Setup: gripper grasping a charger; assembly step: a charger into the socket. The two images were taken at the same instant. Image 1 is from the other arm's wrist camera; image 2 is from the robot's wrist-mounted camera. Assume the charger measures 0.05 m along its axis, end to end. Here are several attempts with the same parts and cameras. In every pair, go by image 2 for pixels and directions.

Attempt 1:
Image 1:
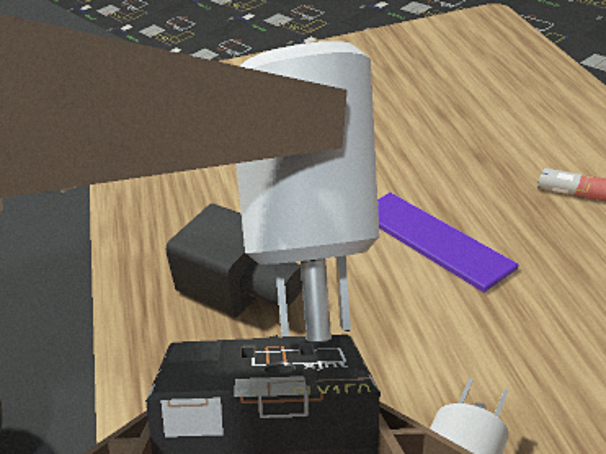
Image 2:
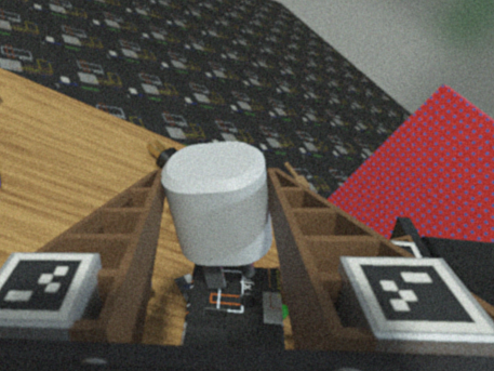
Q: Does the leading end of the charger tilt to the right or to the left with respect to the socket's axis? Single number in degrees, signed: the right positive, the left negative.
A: 8

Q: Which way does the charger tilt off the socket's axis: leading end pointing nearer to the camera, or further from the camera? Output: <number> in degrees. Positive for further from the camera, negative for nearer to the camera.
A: 3

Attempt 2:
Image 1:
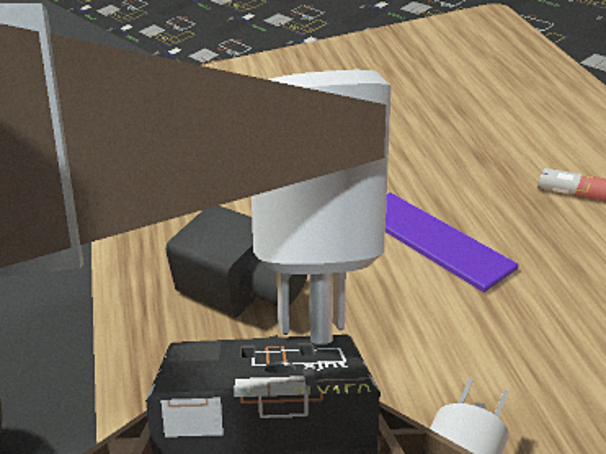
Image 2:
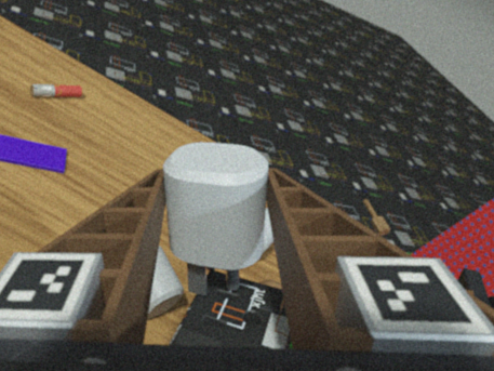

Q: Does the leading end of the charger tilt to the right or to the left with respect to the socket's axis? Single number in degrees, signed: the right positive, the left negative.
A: 1

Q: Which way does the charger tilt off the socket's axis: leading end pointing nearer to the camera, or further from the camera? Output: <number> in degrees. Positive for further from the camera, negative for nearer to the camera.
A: 0

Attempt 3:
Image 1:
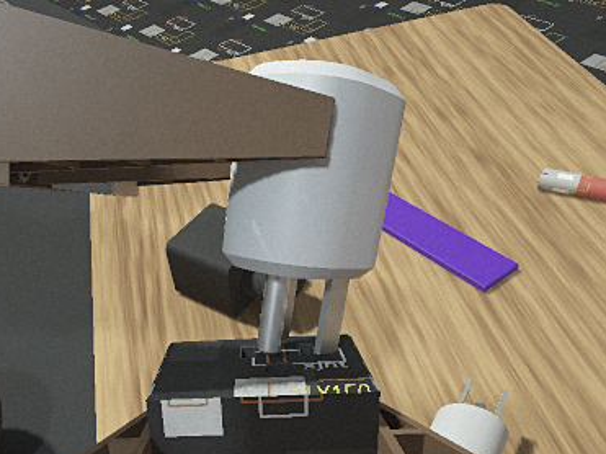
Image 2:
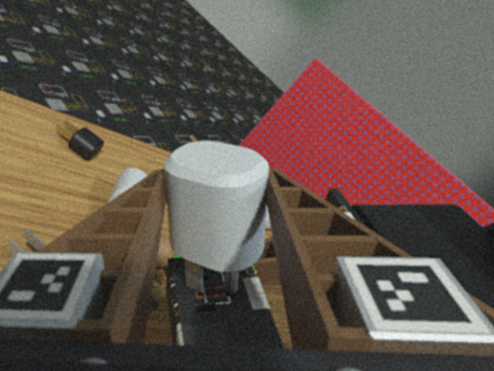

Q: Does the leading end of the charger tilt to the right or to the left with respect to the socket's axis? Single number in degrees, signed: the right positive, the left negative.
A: 8

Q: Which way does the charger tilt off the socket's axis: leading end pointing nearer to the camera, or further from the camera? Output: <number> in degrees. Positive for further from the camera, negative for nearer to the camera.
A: -8

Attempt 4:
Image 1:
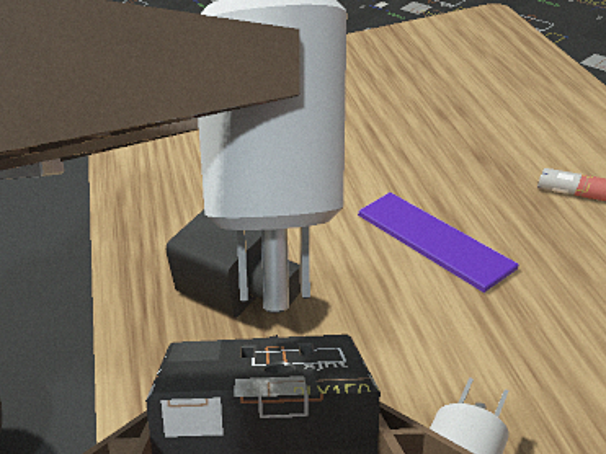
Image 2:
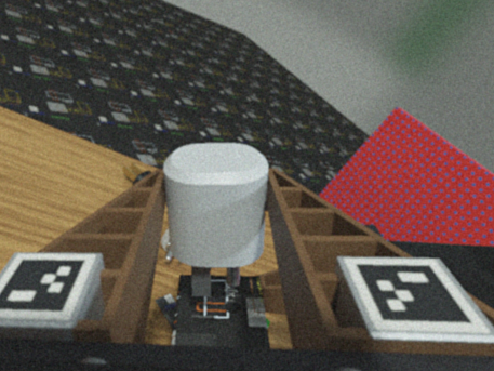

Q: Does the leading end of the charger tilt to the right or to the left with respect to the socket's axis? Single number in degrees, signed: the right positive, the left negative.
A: 0

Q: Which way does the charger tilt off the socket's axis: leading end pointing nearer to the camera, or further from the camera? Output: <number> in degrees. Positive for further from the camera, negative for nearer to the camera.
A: 0

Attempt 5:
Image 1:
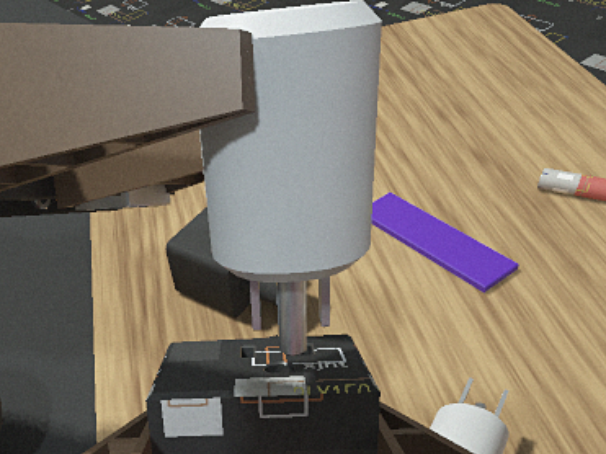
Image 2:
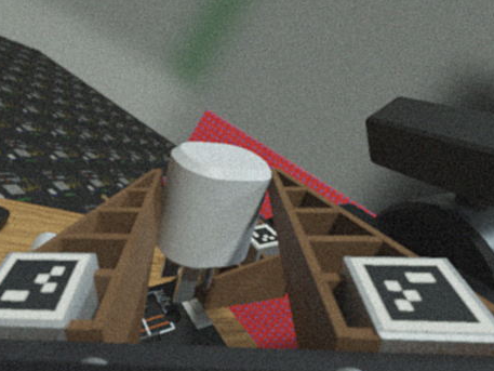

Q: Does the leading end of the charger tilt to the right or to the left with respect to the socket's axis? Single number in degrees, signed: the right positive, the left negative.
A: -10

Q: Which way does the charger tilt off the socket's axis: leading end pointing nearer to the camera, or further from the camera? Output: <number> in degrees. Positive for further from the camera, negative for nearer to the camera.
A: -3
